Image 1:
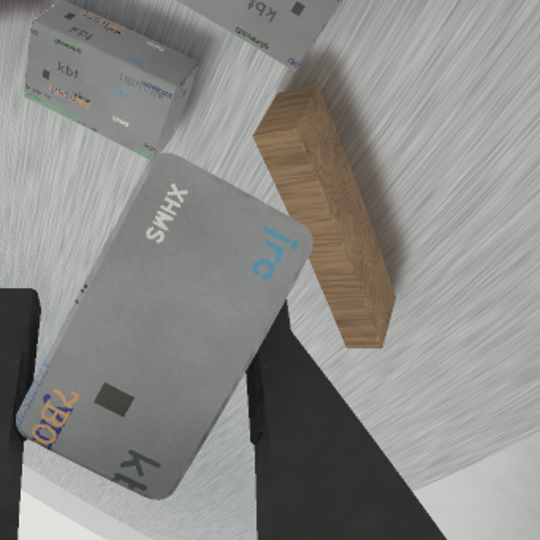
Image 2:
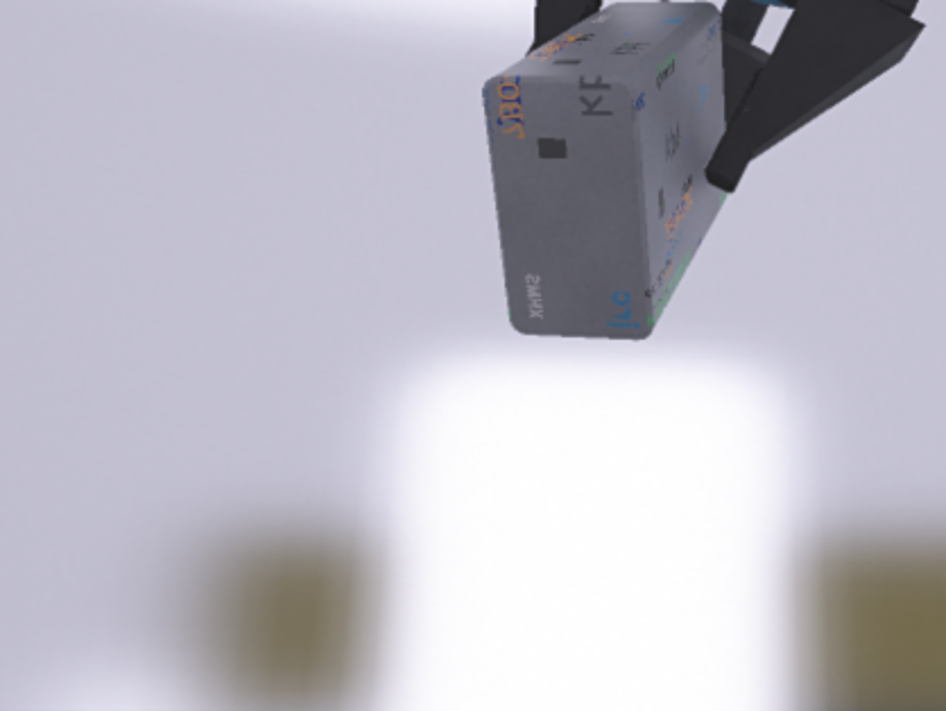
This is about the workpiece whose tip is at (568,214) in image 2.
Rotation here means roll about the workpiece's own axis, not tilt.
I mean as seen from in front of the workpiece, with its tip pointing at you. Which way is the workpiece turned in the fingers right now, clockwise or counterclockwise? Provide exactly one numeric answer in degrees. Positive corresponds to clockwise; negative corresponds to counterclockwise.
-27

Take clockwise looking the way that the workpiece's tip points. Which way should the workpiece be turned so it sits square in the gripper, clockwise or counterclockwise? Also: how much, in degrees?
27° counterclockwise

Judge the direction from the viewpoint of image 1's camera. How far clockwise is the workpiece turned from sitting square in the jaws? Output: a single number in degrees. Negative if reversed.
27

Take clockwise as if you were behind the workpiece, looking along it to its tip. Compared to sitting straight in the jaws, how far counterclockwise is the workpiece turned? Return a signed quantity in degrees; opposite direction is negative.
-27
